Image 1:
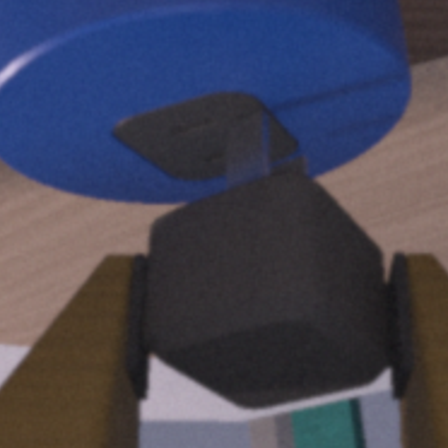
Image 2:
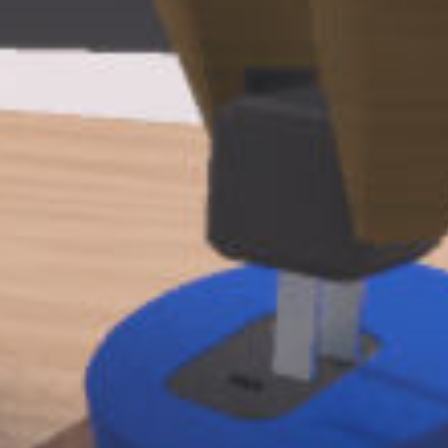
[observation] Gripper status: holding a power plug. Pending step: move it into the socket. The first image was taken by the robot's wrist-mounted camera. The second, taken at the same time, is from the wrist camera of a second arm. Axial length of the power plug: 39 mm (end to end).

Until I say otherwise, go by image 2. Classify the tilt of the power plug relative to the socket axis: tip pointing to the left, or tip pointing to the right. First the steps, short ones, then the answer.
Tip at [316, 368]
30 mm back along its center line: [330, 168]
If it were straight, that would be at [294, 182]
The difference has a component of 37.5 px to the right
At about 7.04 px/mm, that's 37.5 / 7.04 = 5.3 mm
Its tail end leans asin(5.3 / 30) = 10° that way, so its tip points to the left
=> Left
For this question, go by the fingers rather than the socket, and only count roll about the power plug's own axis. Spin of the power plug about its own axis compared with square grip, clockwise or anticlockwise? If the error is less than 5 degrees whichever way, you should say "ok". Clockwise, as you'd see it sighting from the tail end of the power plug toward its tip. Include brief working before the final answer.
Across its tip, its midline runs from [298, 364] to [335, 372]
Square in the fingers, that would run from [306, 362] to [326, 374]
So it's rolled about 31° anticlockwise
=> Anticlockwise
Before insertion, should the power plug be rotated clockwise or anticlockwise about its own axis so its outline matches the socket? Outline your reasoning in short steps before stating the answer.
Across its tip, its midline runs from [298, 364] to [335, 372]
Matched to the socket, that would run from [300, 363] to [333, 373]
So it's rolled about 10° anticlockwise
=> Clockwise
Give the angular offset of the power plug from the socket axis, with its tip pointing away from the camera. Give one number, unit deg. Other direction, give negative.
-12
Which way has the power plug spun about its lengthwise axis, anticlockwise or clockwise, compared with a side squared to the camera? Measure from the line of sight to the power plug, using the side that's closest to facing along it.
Clockwise
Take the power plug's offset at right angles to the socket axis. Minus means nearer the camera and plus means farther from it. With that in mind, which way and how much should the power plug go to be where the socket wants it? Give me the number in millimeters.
+7.2 mm
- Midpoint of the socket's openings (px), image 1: [210, 141]
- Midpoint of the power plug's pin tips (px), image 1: [269, 140]
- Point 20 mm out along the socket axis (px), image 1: [223, 260]
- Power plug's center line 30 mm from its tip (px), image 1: [269, 308]
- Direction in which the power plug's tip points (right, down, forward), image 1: [0.00, -0.89, 0.46]
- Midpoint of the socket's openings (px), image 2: [273, 362]
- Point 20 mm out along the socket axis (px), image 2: [258, 243]
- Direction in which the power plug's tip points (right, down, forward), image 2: [-0.07, 0.98, 0.20]
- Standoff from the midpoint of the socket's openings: 2.0 mm
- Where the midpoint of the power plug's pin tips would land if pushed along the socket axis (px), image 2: [318, 380]
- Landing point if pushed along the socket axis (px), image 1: [267, 128]
